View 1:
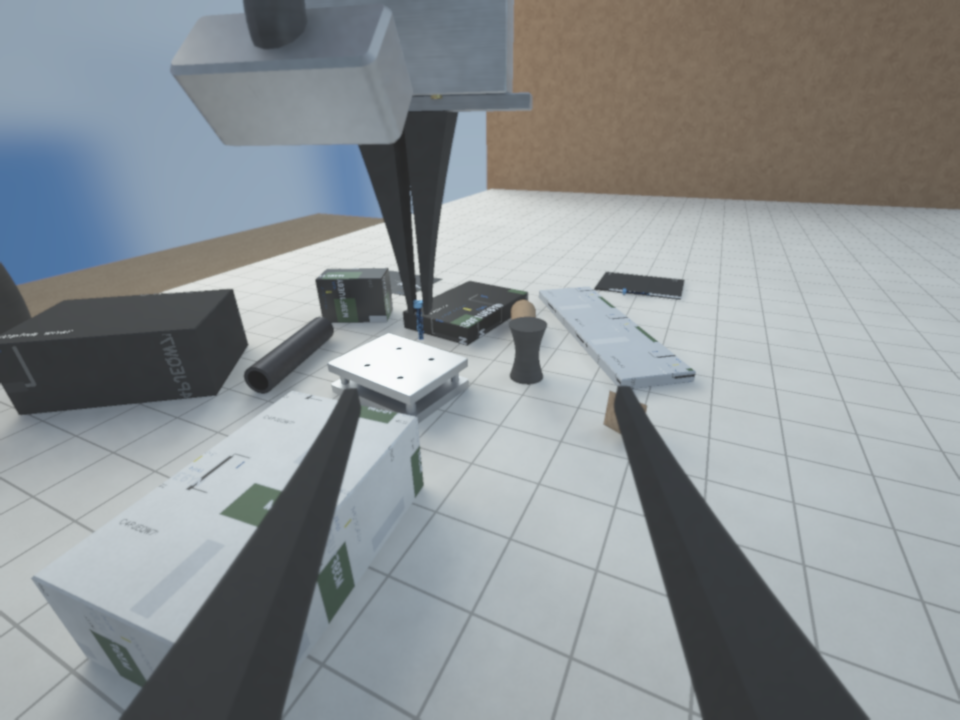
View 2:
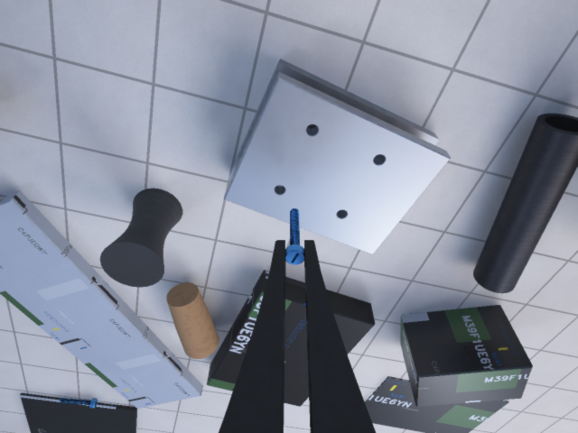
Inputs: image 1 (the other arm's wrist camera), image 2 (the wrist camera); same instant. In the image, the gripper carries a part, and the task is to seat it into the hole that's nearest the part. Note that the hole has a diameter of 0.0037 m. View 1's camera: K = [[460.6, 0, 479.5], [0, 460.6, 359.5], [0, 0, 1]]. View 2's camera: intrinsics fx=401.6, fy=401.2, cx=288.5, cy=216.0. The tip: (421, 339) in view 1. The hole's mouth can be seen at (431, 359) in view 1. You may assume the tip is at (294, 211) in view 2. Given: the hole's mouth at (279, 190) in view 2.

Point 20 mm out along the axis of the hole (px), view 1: (428, 325)
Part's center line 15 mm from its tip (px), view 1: (419, 313)
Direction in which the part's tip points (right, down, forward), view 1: [0.02, 0.89, 0.46]
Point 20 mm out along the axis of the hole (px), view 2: (278, 227)
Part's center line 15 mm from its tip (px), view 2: (294, 242)
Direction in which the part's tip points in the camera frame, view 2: [0.00, -0.61, 0.79]
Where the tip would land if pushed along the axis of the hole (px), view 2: (294, 191)
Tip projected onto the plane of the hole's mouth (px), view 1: (422, 358)
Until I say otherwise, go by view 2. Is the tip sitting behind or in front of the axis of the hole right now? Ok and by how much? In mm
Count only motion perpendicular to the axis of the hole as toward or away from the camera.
0.5 mm behind
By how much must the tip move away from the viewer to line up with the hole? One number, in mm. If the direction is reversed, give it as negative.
-0.5
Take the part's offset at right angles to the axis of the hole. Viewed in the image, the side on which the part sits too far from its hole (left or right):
Right
